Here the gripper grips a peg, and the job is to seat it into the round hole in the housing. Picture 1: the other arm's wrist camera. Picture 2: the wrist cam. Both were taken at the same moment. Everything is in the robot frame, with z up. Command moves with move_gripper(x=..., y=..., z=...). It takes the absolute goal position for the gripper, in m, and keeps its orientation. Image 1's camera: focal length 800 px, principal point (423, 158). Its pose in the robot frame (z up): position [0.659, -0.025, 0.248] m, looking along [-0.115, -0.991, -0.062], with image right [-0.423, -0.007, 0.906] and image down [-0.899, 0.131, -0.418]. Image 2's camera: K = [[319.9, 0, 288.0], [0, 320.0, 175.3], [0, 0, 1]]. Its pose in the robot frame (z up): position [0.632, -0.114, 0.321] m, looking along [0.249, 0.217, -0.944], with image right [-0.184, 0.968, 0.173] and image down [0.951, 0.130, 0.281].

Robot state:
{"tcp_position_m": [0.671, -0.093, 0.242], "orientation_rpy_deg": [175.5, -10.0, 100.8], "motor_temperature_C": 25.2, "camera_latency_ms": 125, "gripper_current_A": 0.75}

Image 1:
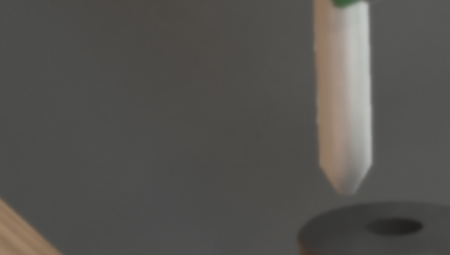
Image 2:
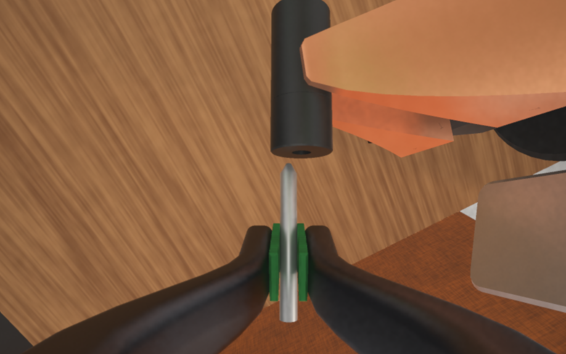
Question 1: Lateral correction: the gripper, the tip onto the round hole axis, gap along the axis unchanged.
move_gripper(x=0.669, y=-0.090, z=0.246)
